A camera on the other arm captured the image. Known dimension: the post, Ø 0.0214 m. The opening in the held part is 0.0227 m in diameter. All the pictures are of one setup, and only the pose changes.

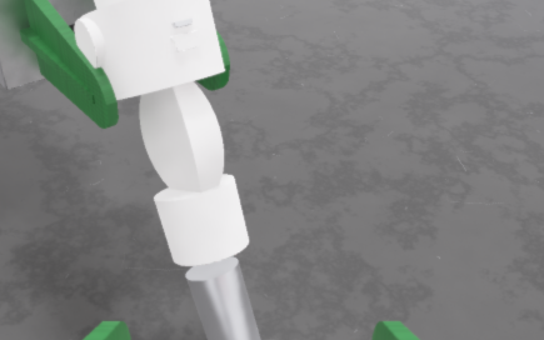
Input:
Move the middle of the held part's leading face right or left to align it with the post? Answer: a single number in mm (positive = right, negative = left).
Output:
-1.8

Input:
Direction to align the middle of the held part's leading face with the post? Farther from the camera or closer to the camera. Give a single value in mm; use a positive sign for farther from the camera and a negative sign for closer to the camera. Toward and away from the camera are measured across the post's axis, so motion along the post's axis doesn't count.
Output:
4.6
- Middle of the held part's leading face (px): (211, 250)
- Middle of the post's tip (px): (211, 268)

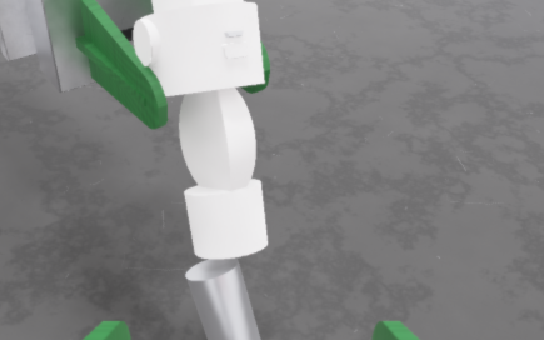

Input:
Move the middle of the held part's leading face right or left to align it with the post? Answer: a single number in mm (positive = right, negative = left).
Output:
-9.6

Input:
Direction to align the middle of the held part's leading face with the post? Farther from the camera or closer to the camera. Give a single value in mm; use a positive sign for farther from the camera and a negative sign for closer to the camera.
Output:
-6.4
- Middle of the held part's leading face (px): (231, 248)
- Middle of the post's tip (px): (211, 268)

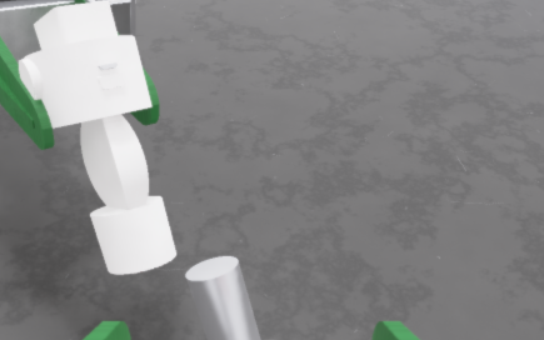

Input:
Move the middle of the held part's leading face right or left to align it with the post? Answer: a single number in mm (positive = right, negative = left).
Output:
25.6

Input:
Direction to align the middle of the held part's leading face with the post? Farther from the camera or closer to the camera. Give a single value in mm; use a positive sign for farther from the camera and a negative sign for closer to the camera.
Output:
-23.3
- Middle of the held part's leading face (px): (142, 262)
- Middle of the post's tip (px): (211, 268)

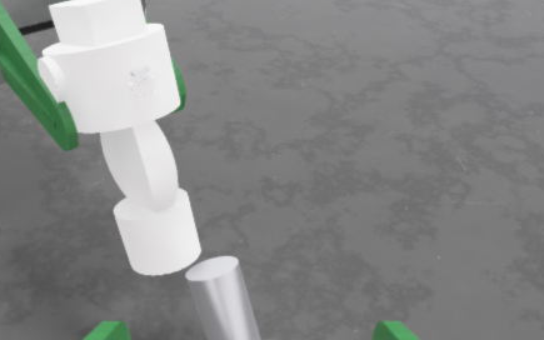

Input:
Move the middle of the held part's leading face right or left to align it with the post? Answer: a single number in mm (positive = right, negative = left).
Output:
16.0

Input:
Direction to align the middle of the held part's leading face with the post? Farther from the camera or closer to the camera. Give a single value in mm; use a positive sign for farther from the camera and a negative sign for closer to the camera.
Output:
-17.6
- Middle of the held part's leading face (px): (166, 256)
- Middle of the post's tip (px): (211, 268)

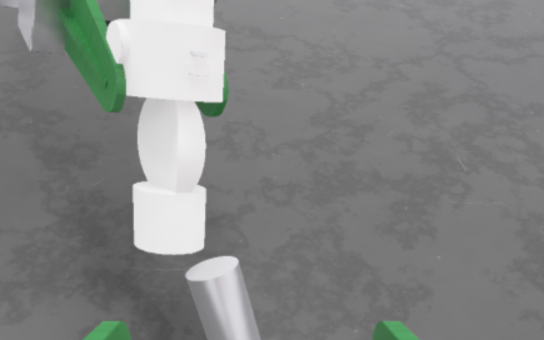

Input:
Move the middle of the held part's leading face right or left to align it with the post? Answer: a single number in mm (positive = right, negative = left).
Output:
13.4

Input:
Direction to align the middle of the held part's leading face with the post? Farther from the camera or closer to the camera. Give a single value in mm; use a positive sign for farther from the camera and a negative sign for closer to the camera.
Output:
-26.2
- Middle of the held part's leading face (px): (169, 244)
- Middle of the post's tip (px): (211, 268)

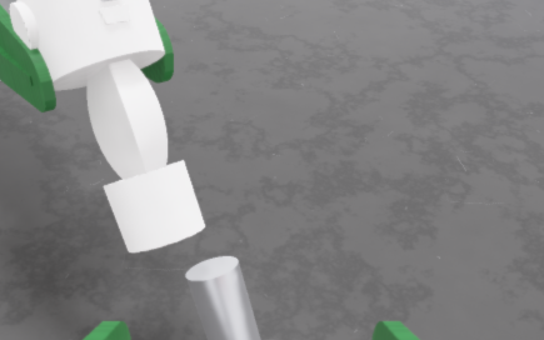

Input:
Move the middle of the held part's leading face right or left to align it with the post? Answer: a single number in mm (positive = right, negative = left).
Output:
12.6

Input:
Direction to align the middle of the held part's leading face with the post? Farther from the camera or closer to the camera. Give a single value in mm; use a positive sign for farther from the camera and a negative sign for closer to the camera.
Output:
5.4
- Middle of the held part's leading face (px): (167, 239)
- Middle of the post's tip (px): (211, 268)

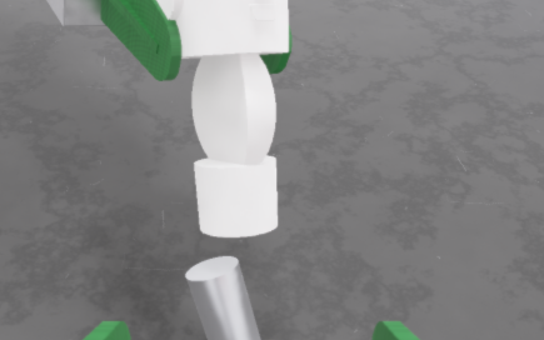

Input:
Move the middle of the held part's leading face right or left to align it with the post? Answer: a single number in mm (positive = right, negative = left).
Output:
-14.5
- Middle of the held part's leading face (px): (238, 226)
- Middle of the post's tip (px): (211, 268)

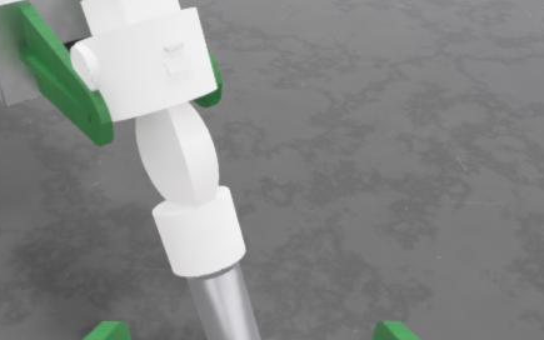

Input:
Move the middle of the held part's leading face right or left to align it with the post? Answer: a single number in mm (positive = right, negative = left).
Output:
0.0

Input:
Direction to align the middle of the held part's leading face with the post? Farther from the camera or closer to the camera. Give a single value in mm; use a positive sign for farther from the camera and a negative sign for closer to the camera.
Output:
0.0
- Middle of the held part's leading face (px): (209, 259)
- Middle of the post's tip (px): (211, 268)
